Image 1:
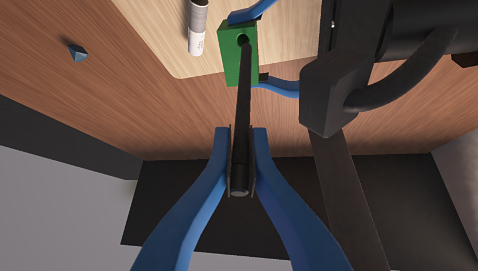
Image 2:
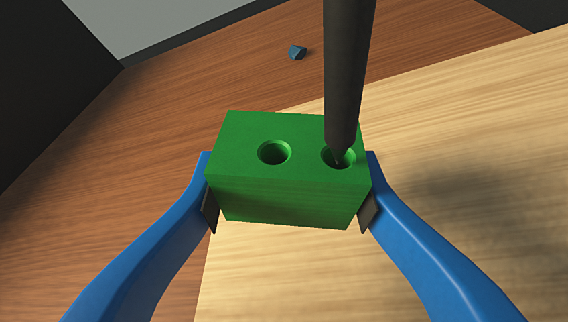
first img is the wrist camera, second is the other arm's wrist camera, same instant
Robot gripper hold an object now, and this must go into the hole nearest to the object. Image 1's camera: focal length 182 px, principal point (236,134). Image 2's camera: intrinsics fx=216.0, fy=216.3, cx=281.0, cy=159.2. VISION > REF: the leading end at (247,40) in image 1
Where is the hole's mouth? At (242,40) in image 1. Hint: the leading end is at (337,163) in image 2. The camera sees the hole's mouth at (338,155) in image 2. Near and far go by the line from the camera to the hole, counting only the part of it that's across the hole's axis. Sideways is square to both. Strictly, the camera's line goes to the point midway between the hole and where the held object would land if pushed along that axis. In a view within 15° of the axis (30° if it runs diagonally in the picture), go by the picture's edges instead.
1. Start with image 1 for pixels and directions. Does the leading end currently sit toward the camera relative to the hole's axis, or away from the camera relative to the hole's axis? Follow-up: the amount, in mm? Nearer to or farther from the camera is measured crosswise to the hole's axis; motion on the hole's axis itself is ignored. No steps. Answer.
toward, 1 mm
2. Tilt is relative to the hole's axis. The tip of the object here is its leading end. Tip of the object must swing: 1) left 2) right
2
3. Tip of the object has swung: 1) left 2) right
1
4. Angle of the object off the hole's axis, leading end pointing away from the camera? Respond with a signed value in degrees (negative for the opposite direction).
-8
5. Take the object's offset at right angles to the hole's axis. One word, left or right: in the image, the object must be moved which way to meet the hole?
left
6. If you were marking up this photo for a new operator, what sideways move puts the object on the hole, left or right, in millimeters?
Left, 4 mm
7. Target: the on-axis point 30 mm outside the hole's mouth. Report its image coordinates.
(239,54)
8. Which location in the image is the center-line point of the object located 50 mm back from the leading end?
(245,76)
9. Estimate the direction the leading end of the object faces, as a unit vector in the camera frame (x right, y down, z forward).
[0.06, -0.81, 0.59]
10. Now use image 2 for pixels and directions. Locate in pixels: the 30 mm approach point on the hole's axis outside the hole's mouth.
(362,74)
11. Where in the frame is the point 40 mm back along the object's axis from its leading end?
(346,39)
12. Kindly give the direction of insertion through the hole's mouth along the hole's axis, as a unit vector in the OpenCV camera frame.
[0.01, 0.63, 0.77]
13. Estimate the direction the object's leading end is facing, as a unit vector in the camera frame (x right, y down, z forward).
[0.16, 0.61, 0.77]
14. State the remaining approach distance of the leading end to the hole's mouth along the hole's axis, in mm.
0 mm
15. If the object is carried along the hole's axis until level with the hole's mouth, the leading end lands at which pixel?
(337,164)
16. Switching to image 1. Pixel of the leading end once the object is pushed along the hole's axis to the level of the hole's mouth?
(247,40)
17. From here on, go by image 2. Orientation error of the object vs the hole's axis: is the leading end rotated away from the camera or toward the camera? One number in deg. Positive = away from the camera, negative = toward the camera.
+4
